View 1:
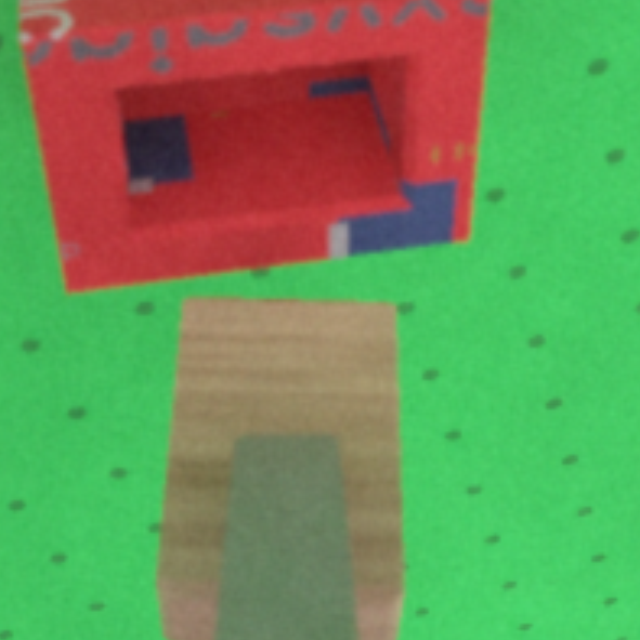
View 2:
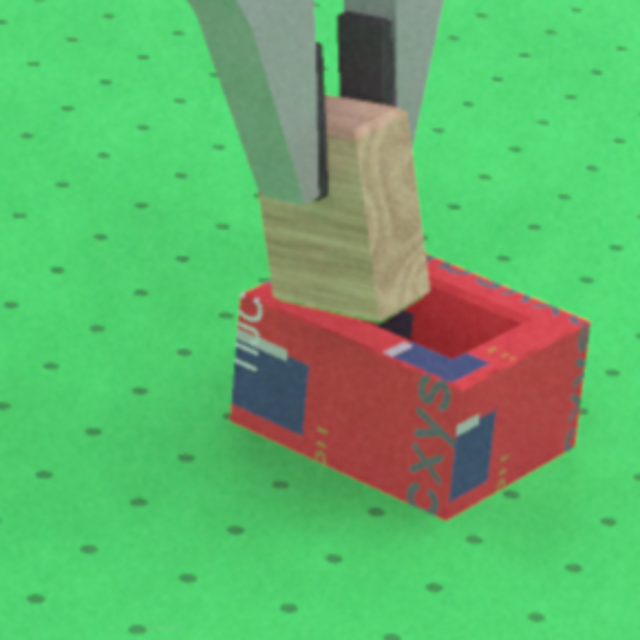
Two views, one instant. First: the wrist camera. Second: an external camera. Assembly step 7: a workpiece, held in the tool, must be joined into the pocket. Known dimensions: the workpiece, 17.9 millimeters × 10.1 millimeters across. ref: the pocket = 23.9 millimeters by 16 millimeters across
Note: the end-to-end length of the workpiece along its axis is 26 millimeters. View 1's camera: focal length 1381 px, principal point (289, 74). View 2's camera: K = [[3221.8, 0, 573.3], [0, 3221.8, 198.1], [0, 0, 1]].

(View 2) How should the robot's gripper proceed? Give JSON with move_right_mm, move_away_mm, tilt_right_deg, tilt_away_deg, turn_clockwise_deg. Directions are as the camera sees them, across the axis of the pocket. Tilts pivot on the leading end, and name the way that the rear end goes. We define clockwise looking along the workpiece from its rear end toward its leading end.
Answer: {"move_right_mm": 8.5, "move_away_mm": 12.8, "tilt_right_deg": 12, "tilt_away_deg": -2, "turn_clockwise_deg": -1}
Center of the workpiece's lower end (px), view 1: (289, 327)
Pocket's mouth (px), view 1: (267, 151)
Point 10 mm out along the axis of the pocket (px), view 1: (285, 237)
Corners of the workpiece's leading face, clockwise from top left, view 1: (195, 296), (384, 302), (378, 355), (199, 350)
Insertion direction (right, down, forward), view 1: [-0.16, -0.63, 0.76]
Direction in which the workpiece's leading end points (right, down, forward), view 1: [0.03, -0.71, 0.70]
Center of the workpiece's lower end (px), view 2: (352, 300)
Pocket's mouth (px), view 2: (416, 306)
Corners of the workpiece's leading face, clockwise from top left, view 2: (284, 301), (325, 277), (420, 298), (379, 323)
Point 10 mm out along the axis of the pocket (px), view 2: (423, 238)
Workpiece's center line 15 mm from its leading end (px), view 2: (337, 192)
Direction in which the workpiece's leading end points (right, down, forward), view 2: [0.10, 0.92, 0.38]
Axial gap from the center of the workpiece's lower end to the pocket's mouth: 6 mm
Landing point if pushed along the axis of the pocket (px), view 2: (348, 342)
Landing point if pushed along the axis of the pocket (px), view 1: (278, 274)

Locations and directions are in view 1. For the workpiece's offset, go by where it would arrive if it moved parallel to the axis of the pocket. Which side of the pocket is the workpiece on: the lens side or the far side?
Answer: the far side

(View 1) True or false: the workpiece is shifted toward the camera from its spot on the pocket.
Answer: False
